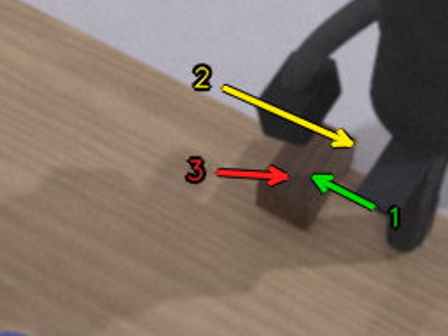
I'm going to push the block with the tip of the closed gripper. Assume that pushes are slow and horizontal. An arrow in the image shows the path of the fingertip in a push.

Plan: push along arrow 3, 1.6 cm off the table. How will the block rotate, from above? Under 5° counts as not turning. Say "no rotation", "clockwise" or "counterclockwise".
counterclockwise
